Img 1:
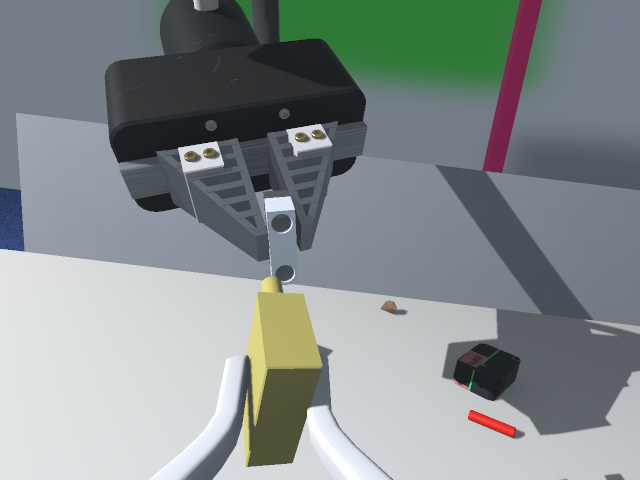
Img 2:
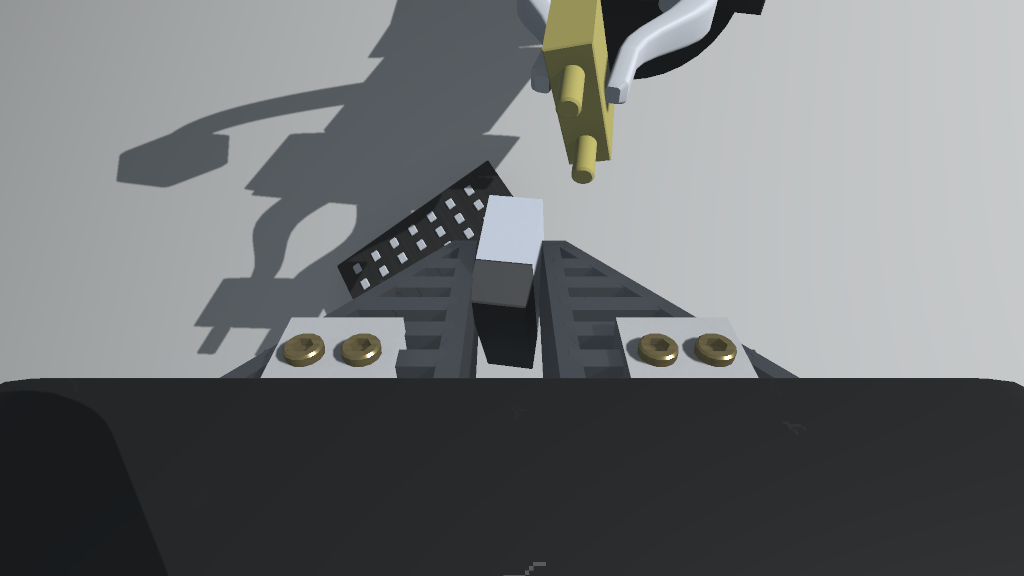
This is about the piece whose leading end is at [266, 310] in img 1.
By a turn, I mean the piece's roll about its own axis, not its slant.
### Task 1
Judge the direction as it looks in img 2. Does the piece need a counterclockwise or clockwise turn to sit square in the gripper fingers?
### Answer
clockwise

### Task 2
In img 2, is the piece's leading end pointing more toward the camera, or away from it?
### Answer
toward

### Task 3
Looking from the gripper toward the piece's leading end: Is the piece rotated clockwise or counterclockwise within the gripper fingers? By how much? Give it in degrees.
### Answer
12.2° clockwise

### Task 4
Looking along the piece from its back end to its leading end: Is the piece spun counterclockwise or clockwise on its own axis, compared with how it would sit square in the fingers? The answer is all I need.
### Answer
clockwise
